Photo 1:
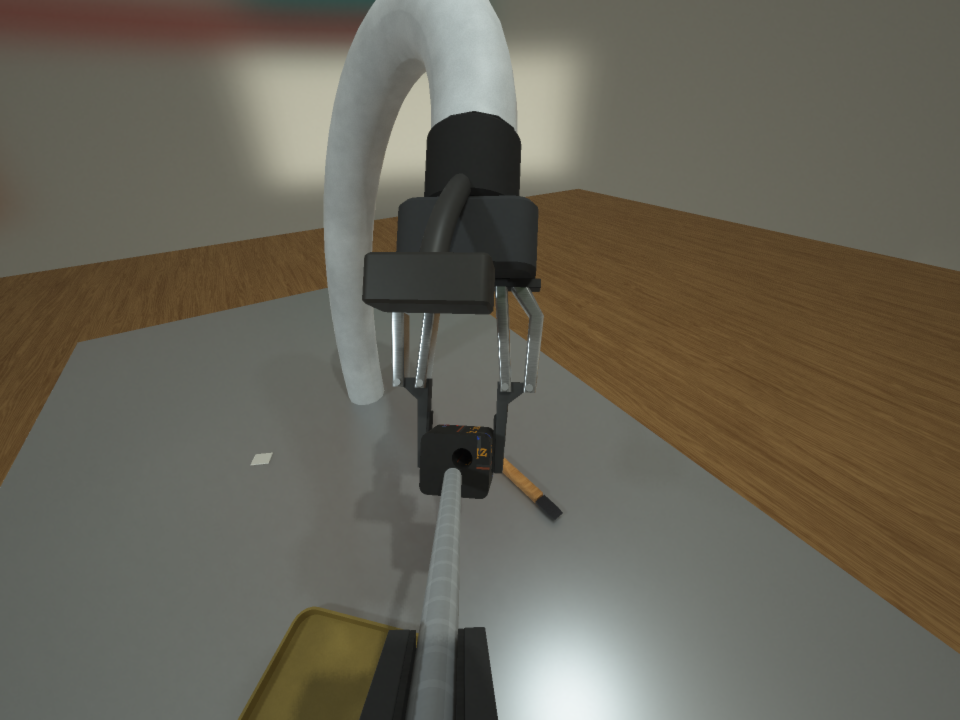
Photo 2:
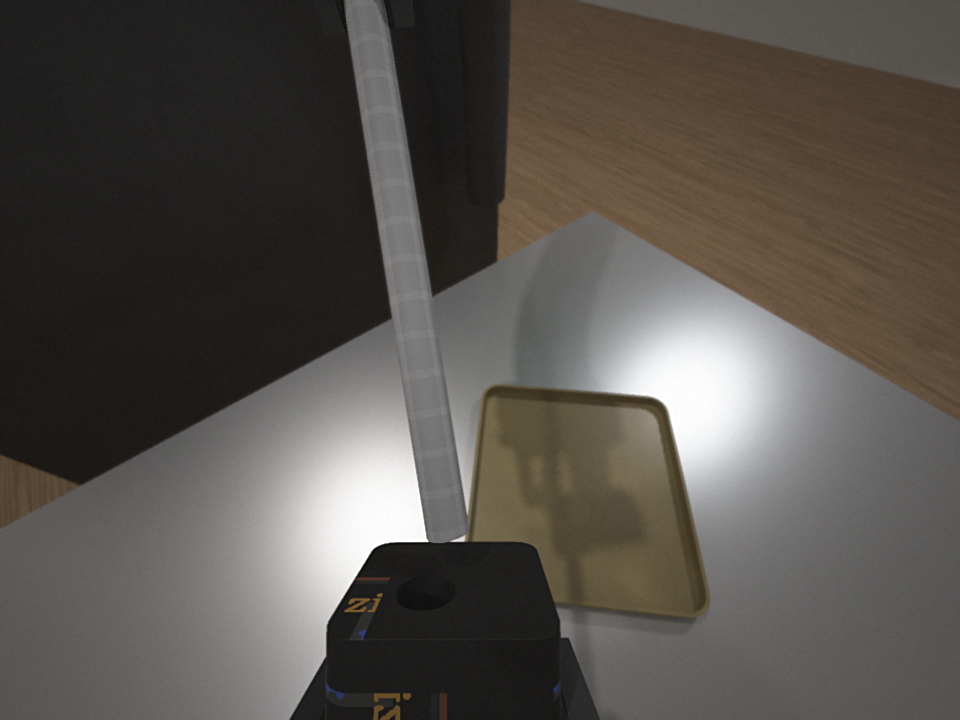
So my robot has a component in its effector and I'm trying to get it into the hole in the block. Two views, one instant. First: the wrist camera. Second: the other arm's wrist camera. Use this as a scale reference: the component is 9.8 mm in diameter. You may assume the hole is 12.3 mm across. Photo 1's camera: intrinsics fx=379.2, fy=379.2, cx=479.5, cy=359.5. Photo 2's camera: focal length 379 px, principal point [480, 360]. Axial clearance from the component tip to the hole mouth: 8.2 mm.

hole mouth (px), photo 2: [426, 591]
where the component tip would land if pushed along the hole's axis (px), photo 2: [447, 570]
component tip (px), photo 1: [452, 476]
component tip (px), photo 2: [447, 532]
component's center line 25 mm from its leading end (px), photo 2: [430, 421]
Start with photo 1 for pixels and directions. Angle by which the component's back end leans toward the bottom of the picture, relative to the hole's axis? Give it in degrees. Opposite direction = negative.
+1
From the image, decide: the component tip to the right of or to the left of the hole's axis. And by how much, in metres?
0.004 m left
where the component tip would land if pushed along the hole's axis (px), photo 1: [455, 472]
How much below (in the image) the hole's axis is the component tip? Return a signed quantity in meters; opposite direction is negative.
+0.008
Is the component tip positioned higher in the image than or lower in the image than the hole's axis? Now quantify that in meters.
0.008 m lower
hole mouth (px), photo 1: [462, 458]
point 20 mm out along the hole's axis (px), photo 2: [426, 491]
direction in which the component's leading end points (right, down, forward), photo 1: [-0.04, -0.02, 1.00]
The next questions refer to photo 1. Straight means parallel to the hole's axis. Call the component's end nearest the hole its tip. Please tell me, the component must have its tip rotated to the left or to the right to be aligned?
To the right.
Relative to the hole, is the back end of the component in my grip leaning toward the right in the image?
Yes
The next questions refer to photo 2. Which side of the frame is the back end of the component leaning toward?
Left
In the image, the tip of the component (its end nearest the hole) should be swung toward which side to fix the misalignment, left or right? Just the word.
left
